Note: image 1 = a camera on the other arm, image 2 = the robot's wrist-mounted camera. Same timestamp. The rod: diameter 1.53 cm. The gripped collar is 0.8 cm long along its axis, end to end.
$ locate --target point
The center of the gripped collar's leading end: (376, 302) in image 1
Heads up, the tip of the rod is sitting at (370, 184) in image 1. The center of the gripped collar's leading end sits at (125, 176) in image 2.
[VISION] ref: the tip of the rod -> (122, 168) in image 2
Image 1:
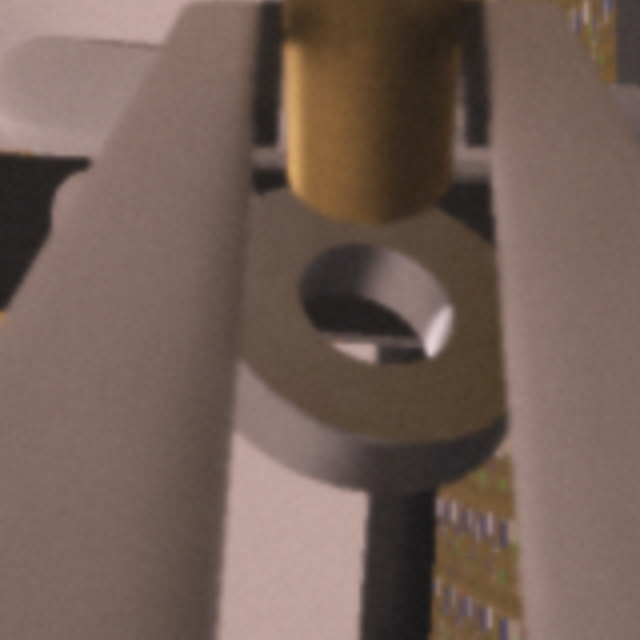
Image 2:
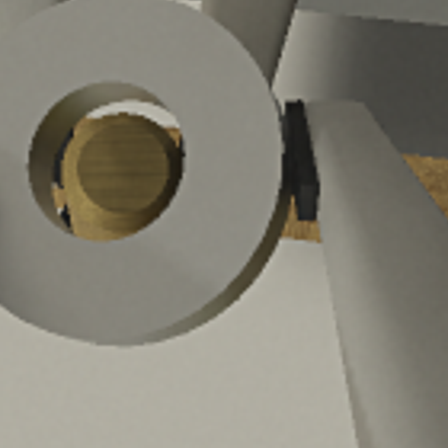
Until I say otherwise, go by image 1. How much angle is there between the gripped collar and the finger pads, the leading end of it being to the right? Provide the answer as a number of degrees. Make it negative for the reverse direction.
15
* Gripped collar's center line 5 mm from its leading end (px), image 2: (112, 166)
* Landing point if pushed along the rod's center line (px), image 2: (125, 211)
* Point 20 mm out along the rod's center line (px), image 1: (370, 333)
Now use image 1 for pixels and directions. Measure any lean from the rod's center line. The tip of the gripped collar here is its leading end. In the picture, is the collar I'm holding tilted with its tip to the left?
No
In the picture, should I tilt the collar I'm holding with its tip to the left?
Yes
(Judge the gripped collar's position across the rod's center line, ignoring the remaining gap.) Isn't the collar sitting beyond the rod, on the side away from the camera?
Yes
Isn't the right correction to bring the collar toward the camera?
Yes
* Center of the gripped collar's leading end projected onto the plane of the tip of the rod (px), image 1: (377, 147)
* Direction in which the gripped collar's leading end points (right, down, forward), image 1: [0.28, -0.77, -0.58]
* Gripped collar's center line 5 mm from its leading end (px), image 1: (363, 334)
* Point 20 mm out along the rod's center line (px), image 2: (122, 129)
